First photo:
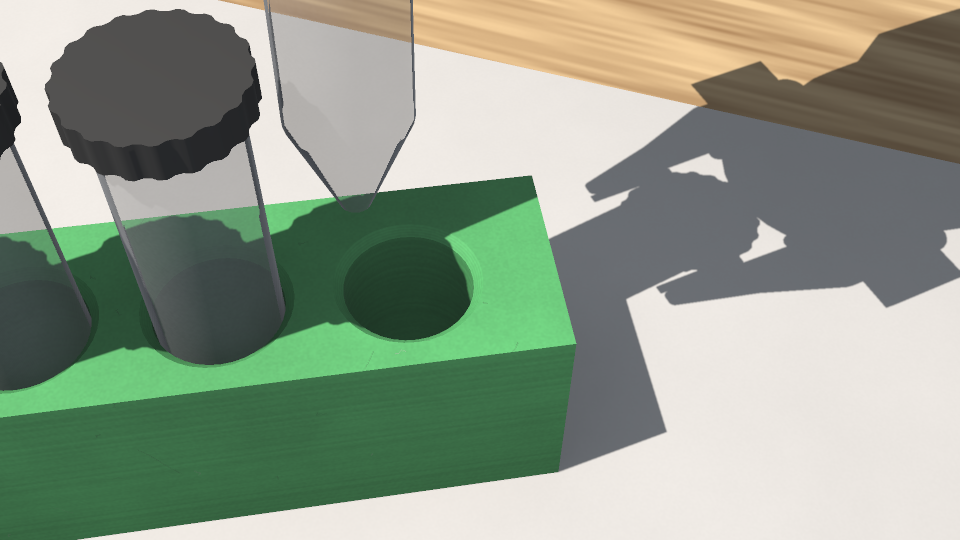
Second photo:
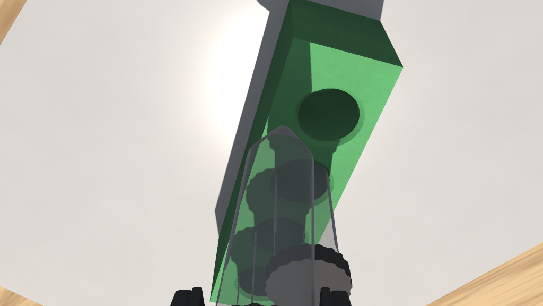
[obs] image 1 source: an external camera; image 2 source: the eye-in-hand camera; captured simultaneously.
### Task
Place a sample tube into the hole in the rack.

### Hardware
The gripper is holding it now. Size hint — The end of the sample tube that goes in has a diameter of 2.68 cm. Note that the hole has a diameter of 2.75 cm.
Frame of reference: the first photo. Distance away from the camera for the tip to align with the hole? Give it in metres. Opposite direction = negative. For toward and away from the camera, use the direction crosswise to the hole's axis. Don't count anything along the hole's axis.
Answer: -0.0182

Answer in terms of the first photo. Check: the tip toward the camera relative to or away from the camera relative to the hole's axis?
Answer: Away

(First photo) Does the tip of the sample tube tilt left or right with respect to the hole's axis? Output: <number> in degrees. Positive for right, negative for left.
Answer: -1

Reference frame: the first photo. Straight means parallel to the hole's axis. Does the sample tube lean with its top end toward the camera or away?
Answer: away
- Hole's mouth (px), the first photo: (408, 280)
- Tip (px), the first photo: (355, 201)
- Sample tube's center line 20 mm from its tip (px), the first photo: (349, 129)
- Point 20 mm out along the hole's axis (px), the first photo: (404, 217)
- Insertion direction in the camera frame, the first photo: [-0.01, 0.62, 0.78]
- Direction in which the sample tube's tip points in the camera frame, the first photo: [-0.02, 0.68, 0.74]
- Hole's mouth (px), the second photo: (329, 118)
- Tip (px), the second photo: (283, 132)
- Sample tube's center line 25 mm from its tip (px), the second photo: (279, 165)
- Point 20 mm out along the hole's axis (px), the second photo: (333, 144)
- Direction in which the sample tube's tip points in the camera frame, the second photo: [0.07, -0.55, 0.83]
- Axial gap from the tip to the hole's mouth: 0.0058 m
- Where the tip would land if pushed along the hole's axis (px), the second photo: (283, 124)
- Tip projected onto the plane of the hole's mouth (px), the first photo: (357, 219)
